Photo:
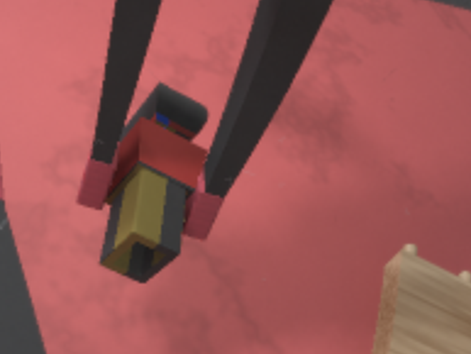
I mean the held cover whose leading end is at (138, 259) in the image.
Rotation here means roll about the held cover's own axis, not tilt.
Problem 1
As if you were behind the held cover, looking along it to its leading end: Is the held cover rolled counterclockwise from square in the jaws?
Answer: Yes
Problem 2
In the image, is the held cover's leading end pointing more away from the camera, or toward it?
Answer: Toward
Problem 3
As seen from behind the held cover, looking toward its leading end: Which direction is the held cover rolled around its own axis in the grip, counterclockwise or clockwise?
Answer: Counterclockwise
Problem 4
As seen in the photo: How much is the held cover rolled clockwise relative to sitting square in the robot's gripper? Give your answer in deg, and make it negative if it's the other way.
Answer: 15
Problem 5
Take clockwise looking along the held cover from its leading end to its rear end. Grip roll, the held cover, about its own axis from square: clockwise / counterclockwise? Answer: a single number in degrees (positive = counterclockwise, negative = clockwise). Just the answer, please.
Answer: -15
